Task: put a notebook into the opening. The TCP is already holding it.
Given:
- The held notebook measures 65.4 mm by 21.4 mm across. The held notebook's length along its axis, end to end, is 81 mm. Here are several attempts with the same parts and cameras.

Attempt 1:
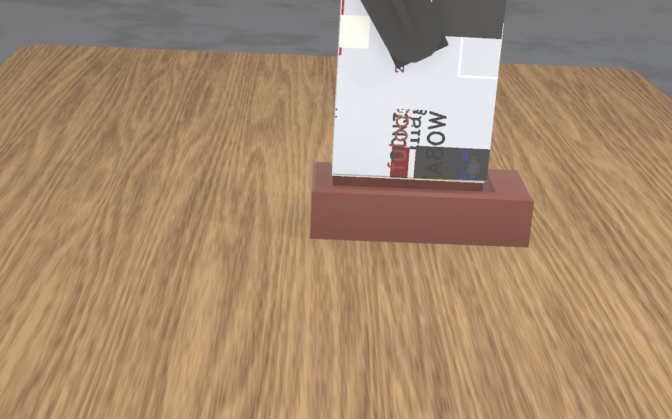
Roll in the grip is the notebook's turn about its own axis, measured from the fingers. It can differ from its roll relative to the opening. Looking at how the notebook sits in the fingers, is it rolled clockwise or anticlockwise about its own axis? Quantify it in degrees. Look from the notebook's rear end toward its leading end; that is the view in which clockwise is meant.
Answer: 0°
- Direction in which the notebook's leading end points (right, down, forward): [-0.06, 0.93, 0.35]

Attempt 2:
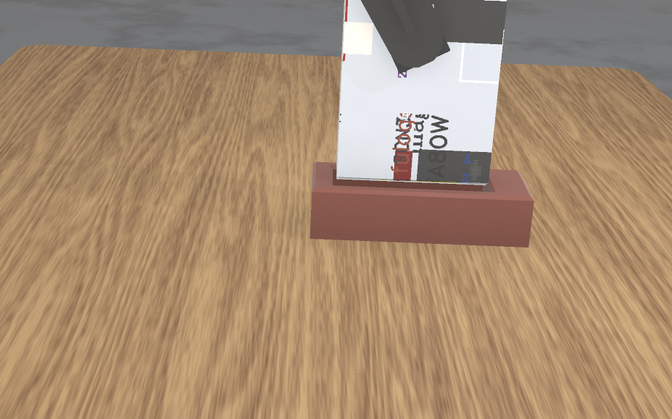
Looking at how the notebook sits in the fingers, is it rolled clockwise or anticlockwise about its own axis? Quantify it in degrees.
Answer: 0°
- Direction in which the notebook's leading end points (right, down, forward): [-0.05, 0.93, 0.36]

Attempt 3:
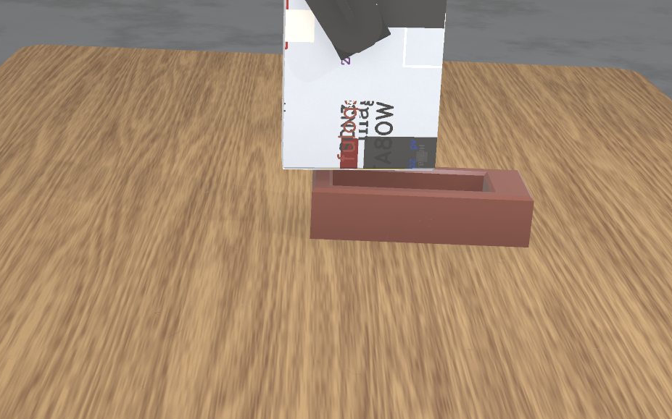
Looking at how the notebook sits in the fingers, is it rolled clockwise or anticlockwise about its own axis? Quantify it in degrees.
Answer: Anticlockwise, 4°
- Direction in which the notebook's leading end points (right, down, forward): [-0.04, 0.94, 0.35]
